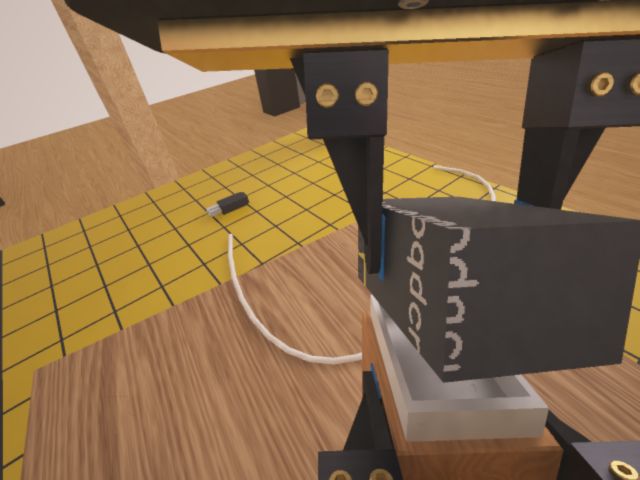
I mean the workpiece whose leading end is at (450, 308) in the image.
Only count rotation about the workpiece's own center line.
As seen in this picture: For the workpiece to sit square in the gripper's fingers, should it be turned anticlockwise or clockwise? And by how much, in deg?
Clockwise, 8°
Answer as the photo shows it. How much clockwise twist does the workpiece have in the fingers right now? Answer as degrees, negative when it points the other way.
-8
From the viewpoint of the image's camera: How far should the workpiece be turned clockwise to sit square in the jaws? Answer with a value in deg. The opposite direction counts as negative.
8
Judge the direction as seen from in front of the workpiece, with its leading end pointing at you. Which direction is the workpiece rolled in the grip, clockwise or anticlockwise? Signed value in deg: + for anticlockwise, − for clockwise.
-8
